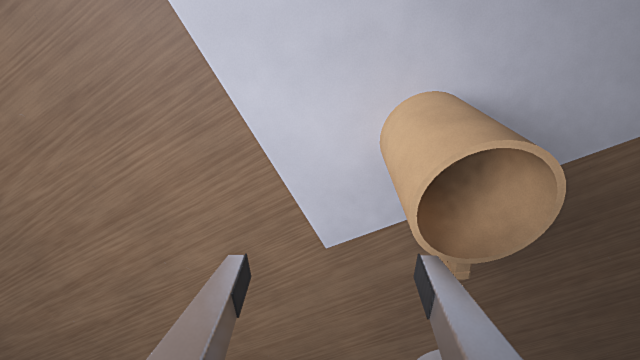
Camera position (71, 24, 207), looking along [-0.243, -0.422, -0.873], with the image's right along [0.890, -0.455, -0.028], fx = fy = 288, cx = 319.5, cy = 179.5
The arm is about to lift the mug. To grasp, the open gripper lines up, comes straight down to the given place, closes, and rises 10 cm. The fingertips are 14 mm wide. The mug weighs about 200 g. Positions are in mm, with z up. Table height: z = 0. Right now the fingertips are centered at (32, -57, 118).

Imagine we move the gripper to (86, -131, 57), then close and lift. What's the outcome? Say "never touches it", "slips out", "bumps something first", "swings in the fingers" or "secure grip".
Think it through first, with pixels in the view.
Open fingertips: (398, 243) and (504, 243)
Their height above the table: 57 mm
Way in: clear.
The fingers overlap it by 25 mm from their tips.
Width at the pads: 13 mm
Once gripped, the pads press on it head-on.
Weight: about 200 g
Center of mass: (444, 170), 48 mm horizontally from the middle of where it's gripped
The pads can hold that.
Answer: secure grip

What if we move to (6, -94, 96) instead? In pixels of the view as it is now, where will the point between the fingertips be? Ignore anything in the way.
(318, 293)

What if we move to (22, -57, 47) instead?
(316, 188)

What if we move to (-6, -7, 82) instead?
(215, 167)

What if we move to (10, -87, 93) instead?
(318, 278)
